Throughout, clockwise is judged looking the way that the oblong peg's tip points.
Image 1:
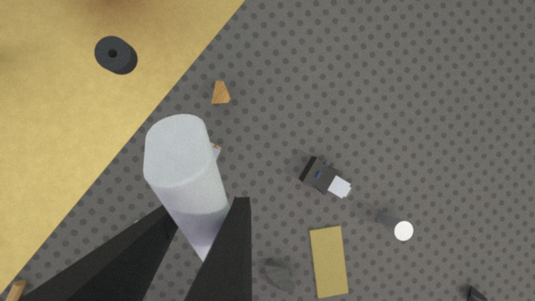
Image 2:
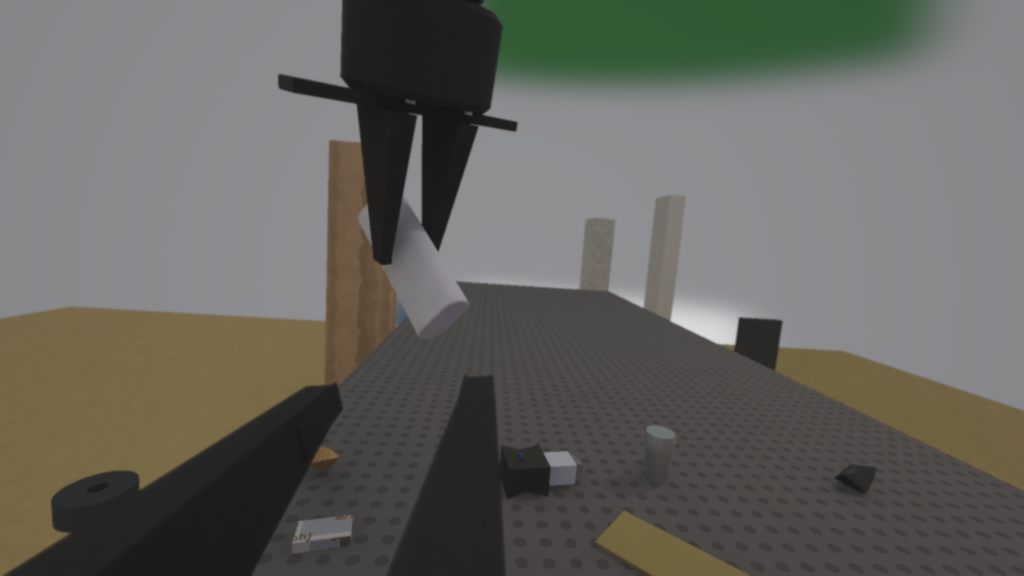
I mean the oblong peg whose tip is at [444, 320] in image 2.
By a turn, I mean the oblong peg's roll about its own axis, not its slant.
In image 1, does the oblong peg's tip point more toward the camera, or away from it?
Away

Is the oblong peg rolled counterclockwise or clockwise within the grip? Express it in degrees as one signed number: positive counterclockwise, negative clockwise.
19
